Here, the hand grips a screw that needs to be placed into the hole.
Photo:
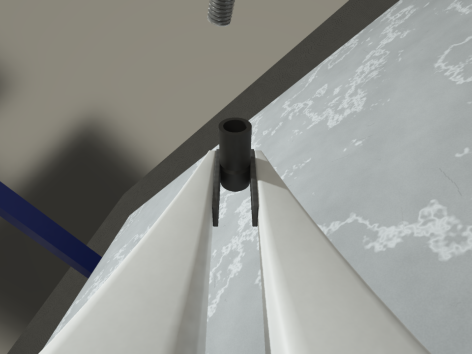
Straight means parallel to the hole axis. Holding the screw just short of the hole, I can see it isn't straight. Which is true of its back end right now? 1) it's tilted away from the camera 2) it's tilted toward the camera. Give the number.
2
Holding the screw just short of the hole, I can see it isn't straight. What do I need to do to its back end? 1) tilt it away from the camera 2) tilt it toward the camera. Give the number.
1
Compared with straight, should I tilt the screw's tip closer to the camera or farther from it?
Closer to the camera.
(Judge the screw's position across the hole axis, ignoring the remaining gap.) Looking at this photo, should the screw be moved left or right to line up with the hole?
It should be moved right.
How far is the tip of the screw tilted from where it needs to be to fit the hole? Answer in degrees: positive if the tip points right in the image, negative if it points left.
-12°
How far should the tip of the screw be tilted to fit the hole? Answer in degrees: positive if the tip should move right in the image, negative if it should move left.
+12°
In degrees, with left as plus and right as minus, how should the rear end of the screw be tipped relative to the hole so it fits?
+12°
